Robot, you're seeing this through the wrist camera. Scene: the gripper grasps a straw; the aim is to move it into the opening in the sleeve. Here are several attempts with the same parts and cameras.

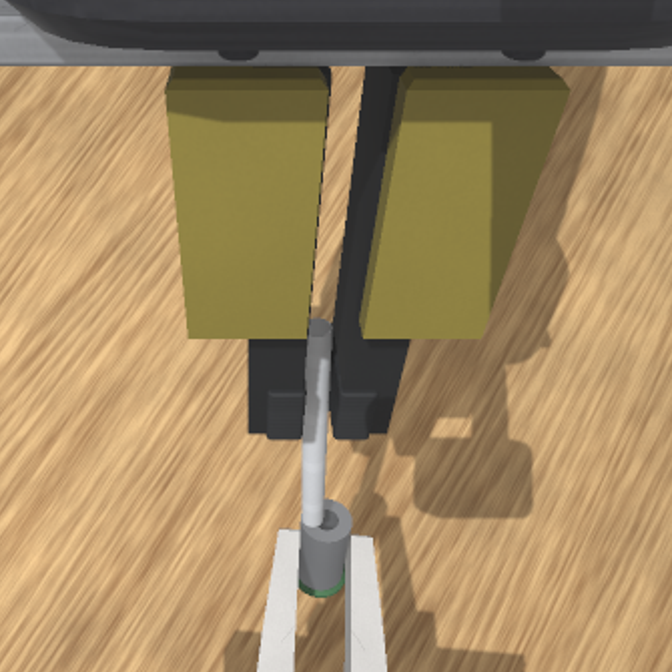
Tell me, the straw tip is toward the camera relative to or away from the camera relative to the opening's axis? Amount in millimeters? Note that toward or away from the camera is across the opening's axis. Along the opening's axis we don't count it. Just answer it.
3.2 mm toward
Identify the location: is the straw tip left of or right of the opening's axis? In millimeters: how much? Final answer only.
4.3 mm left
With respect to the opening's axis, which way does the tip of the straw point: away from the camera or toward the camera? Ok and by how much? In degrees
0.7° away
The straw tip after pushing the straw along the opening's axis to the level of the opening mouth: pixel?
[311, 526]
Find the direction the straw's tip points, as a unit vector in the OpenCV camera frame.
[0.06, 0.69, 0.72]

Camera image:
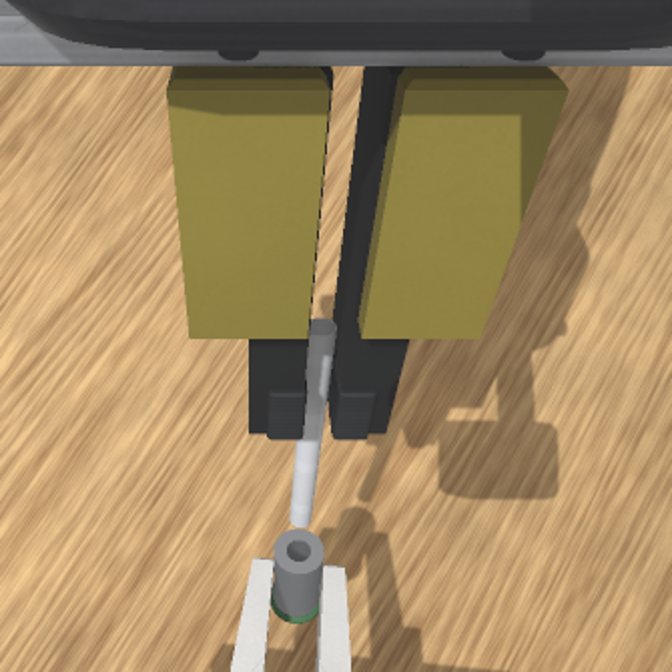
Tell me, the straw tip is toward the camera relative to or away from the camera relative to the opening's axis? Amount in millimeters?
3.4 mm away
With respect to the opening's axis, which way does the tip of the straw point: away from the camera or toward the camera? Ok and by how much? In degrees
1.3° toward
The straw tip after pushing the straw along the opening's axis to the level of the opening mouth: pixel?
[299, 541]
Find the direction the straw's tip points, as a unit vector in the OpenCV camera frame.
[0.00, 0.70, 0.72]

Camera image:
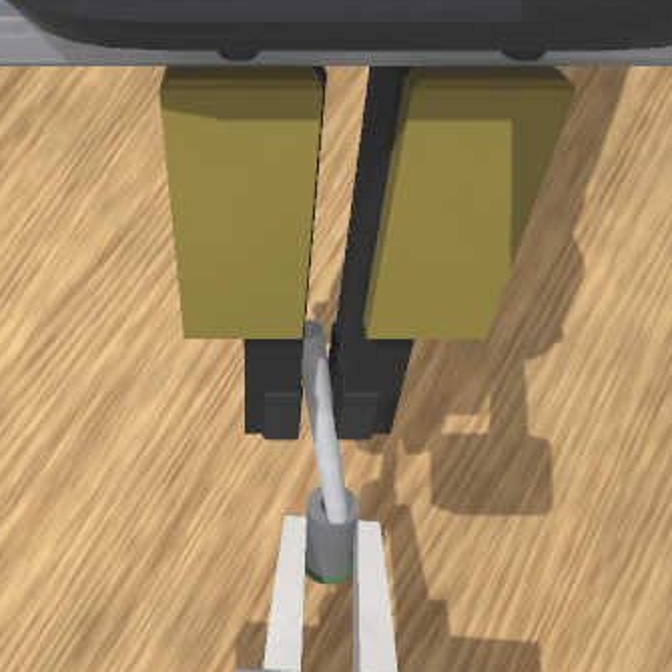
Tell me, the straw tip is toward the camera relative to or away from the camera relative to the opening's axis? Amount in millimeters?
4.2 mm toward
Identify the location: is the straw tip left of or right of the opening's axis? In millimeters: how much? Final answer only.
1.9 mm right
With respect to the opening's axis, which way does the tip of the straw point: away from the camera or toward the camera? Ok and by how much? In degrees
2.3° away
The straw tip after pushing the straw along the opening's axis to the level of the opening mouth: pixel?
[337, 516]
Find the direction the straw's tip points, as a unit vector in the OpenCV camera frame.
[0.19, 0.67, 0.72]

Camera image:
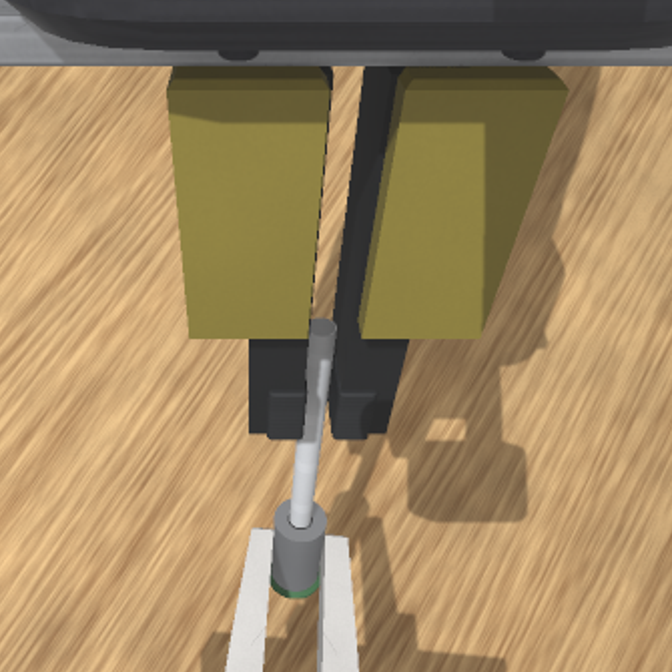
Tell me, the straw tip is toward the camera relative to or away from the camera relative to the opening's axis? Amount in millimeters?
0.0 mm
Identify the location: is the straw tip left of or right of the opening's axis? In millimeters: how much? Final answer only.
0.0 mm
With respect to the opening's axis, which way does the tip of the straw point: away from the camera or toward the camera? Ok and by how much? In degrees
0.0°
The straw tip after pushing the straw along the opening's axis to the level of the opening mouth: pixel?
[300, 518]
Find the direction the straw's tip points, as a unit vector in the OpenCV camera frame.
[0.00, 0.70, 0.72]

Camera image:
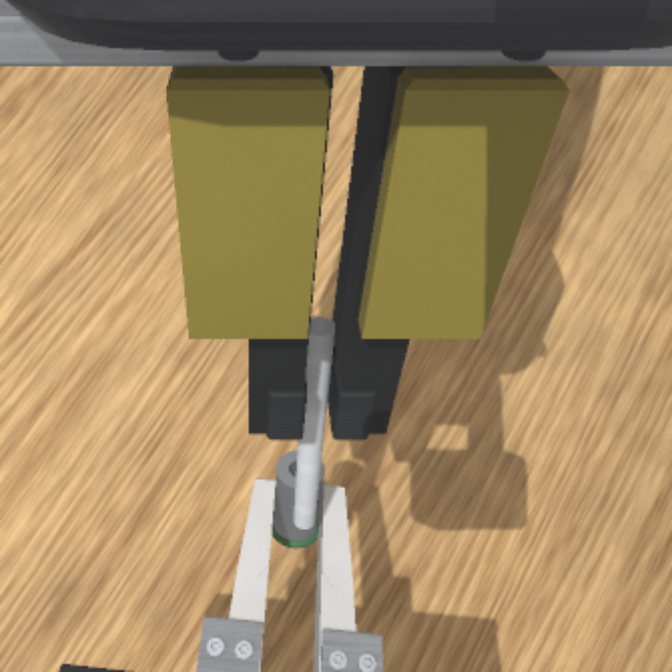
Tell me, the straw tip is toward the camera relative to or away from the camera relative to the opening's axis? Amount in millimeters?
19.7 mm toward
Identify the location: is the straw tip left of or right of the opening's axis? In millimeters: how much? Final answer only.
2.9 mm right
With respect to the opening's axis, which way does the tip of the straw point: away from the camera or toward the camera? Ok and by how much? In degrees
0.5° toward
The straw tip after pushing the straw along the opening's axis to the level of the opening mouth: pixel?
[304, 520]
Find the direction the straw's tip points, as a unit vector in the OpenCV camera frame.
[0.02, 0.70, 0.71]

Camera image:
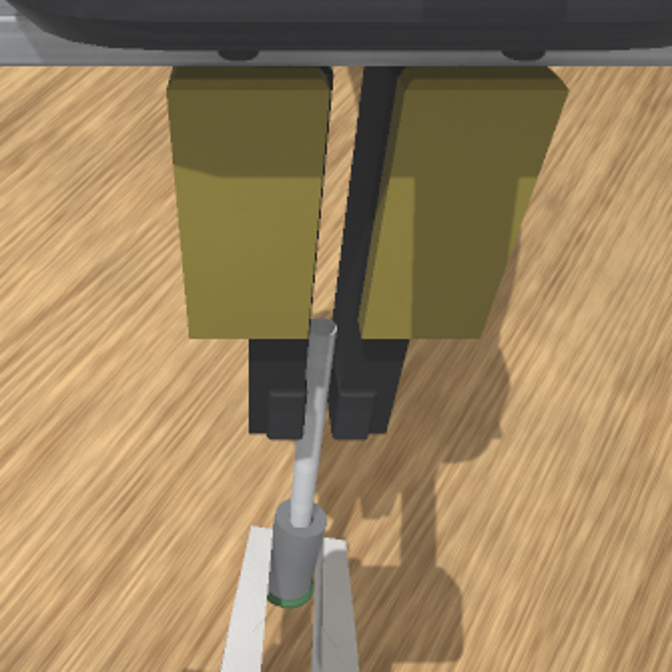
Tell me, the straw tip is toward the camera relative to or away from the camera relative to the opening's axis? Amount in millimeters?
1.5 mm toward
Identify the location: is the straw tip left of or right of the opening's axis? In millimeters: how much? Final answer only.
0.1 mm left
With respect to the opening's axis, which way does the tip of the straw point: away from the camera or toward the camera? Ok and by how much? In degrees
10.2° away
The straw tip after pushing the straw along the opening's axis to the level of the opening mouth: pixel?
[300, 520]
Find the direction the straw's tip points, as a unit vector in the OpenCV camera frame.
[0.00, 0.70, 0.72]

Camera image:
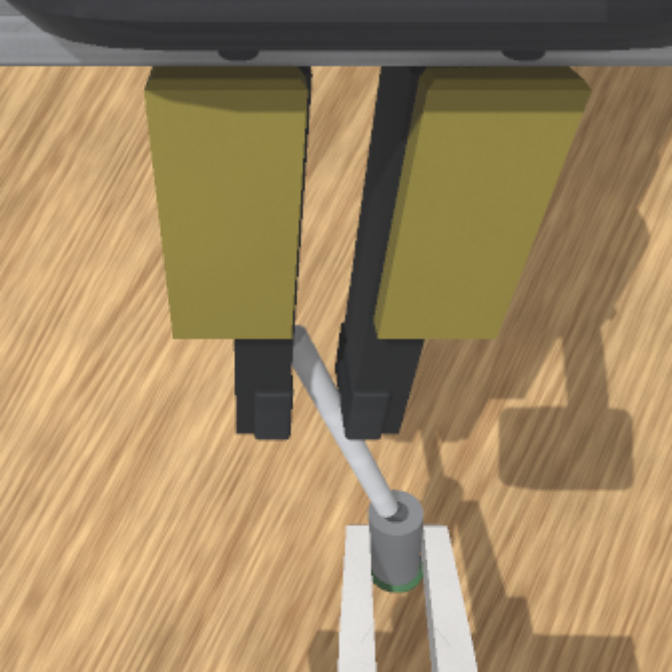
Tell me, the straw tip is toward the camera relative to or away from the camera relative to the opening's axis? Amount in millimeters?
0.7 mm away
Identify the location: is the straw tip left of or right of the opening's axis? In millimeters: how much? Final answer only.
2.4 mm left
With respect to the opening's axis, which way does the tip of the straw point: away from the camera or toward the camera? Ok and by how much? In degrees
3.1° away
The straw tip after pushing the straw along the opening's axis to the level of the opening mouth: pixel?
[387, 509]
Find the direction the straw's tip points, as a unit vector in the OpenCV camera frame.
[0.43, 0.62, 0.66]

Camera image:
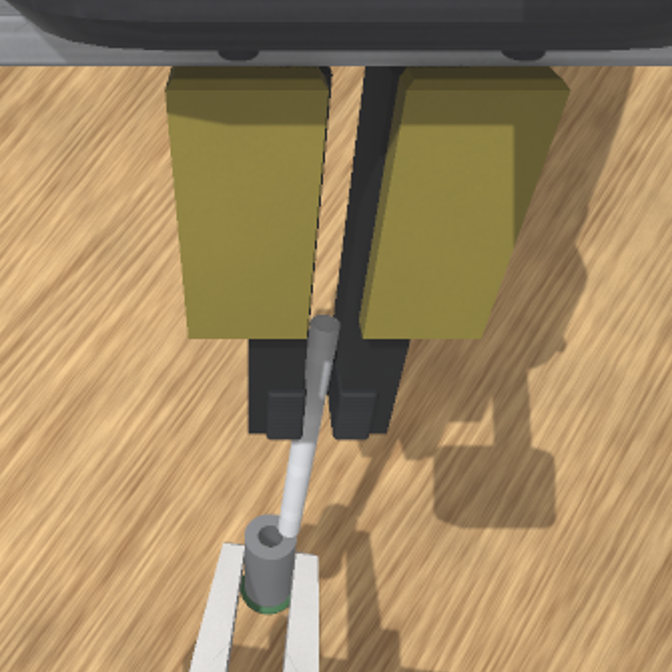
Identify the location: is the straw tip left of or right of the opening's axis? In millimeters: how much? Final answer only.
5.4 mm right
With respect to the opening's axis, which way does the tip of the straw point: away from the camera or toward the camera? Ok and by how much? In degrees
4.3° toward
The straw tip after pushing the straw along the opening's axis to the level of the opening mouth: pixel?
[288, 536]
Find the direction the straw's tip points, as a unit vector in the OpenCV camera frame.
[-0.06, 0.74, 0.67]
